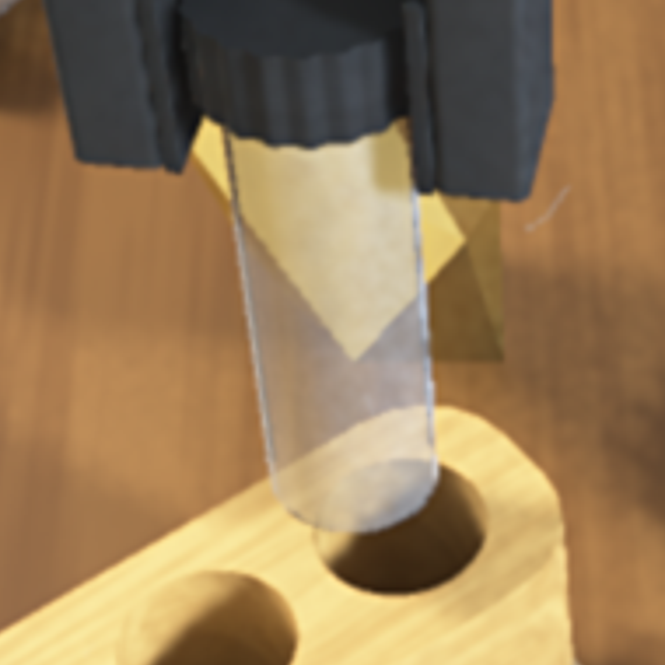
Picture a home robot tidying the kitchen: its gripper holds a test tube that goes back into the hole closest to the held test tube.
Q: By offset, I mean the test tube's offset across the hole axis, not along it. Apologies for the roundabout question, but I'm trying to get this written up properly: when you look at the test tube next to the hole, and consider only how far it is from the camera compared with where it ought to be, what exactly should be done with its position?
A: Move it closer to the camera

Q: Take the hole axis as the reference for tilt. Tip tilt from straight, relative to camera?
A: 4.4° toward the camera.

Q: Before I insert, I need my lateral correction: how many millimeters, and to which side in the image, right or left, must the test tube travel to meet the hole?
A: 4.3 mm, right

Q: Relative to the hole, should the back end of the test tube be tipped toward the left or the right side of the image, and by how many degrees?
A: Toward the left side, 2.7 degrees

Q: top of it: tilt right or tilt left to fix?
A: left
